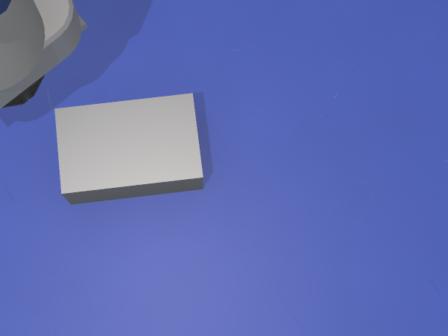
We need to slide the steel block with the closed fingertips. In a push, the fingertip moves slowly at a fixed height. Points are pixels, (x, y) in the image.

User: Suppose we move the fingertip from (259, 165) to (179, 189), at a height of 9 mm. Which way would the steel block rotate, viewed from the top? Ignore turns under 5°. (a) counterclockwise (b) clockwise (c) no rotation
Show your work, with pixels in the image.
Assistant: In the image, it goes mostly left.
The center of mass is at (130, 149). Projected to the push's height, it's at (131, 153).
The push's line passes below the center of mass.
Pushing left, below the center of mass, turns it clockwise.
Answer: b
